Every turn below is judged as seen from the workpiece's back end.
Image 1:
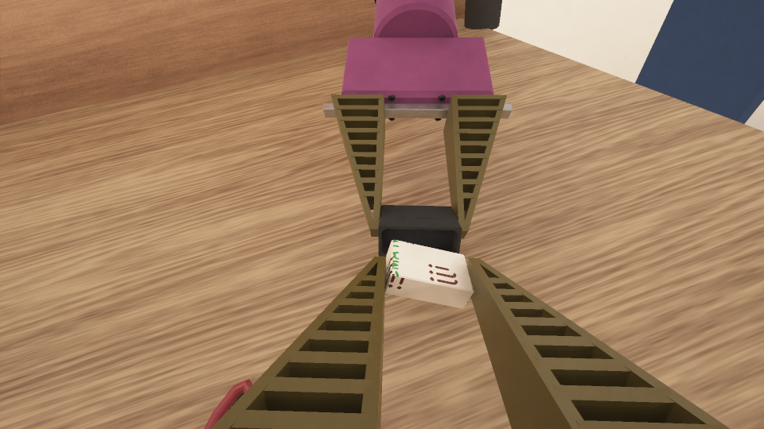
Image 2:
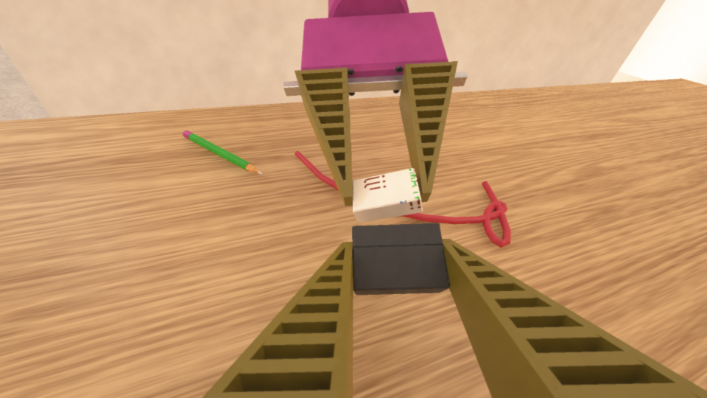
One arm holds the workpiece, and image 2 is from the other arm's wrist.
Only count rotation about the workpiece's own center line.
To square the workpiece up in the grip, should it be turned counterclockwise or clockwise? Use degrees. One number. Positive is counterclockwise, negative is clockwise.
14
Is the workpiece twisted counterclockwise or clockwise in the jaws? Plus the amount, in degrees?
14° clockwise
